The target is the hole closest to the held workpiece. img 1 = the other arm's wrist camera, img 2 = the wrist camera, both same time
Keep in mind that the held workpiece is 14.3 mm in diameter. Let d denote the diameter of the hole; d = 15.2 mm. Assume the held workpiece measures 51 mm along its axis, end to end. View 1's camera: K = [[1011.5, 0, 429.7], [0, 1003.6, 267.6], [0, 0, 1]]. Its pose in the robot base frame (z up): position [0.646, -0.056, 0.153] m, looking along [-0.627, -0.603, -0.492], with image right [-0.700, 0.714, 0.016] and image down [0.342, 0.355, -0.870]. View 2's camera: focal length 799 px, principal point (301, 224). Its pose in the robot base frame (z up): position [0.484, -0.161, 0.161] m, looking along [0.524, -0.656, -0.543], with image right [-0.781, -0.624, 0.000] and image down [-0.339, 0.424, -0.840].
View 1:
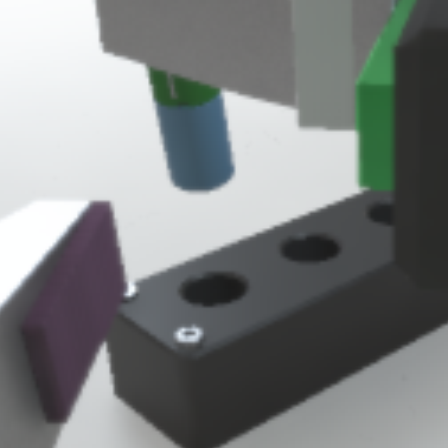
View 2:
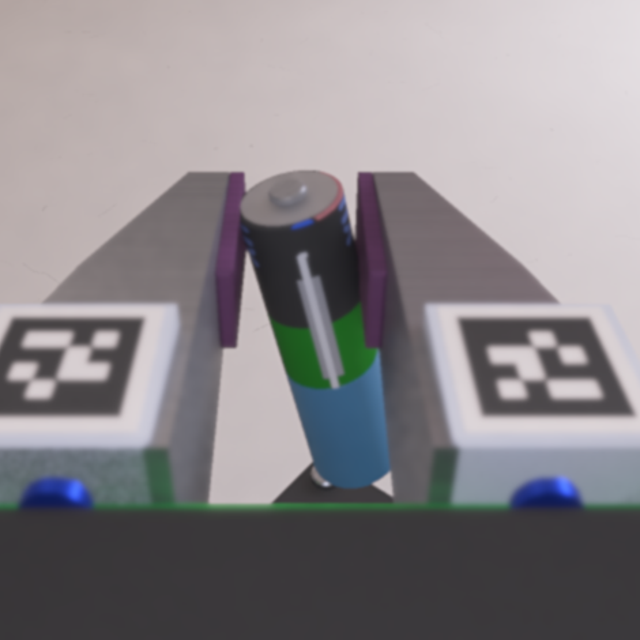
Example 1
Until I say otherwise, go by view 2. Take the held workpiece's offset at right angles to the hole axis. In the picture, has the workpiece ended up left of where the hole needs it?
Yes

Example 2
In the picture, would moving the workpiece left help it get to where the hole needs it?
No

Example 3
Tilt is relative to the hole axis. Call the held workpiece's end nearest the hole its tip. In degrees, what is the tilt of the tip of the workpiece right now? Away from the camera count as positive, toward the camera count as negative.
+2°

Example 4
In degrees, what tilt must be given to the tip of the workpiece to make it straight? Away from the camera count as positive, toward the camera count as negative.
-2°

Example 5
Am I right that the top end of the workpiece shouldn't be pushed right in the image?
No

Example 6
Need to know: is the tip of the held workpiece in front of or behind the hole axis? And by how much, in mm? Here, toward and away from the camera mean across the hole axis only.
1.3 mm in front

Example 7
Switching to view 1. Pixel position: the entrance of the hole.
(214, 288)

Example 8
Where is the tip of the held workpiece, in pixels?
(202, 174)

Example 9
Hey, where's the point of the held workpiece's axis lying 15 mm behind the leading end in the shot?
(192, 118)

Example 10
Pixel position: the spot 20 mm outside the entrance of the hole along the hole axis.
(206, 214)

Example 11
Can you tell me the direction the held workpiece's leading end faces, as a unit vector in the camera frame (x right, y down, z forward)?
[0.00, 0.75, 0.66]

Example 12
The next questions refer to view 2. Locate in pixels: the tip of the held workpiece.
(355, 453)

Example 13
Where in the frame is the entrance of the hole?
(363, 564)

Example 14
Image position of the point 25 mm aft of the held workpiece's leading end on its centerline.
(326, 339)

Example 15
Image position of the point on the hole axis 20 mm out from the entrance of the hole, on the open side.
(368, 493)

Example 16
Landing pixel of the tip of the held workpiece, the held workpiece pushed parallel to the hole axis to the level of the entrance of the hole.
(349, 569)

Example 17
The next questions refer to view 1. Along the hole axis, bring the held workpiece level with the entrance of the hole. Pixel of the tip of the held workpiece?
(215, 293)

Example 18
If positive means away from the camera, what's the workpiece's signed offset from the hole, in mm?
-2.8 mm

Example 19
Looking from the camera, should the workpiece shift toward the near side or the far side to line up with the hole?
Far side
